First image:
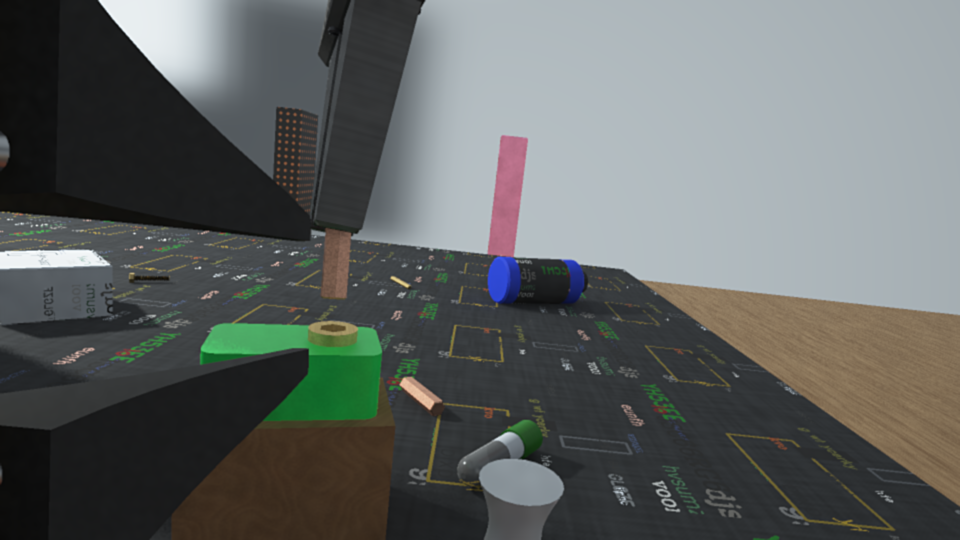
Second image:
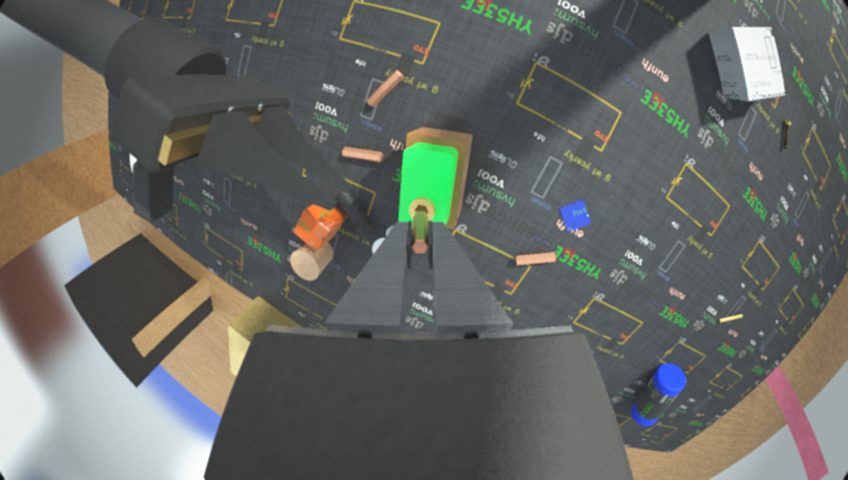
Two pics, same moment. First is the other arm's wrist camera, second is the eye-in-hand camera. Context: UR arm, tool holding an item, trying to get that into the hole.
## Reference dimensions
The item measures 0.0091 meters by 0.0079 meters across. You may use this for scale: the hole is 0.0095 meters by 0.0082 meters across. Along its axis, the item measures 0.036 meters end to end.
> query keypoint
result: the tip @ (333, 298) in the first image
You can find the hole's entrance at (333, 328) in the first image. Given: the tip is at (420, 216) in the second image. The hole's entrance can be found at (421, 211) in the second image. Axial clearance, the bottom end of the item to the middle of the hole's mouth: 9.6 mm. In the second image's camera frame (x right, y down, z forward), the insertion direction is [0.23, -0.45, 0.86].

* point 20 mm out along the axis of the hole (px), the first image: (337, 269)
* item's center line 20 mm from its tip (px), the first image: (337, 239)
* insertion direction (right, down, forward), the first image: [-0.11, 0.98, 0.17]
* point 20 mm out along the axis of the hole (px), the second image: (413, 223)
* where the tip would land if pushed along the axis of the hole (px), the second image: (424, 210)
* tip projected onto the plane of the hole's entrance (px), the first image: (331, 326)
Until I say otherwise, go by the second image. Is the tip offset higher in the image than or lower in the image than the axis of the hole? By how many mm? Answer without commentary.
higher, 0.4 mm
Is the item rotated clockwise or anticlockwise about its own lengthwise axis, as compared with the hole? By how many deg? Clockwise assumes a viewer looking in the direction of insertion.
anticlockwise, 5.6°
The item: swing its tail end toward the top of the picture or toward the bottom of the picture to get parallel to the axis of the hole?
up
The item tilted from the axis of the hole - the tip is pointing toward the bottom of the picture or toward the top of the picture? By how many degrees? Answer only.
up, 2.3°
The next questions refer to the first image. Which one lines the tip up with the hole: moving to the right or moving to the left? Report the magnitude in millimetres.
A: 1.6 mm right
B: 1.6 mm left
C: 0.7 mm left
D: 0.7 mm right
D
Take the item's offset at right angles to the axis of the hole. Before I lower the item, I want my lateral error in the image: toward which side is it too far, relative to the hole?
The left.
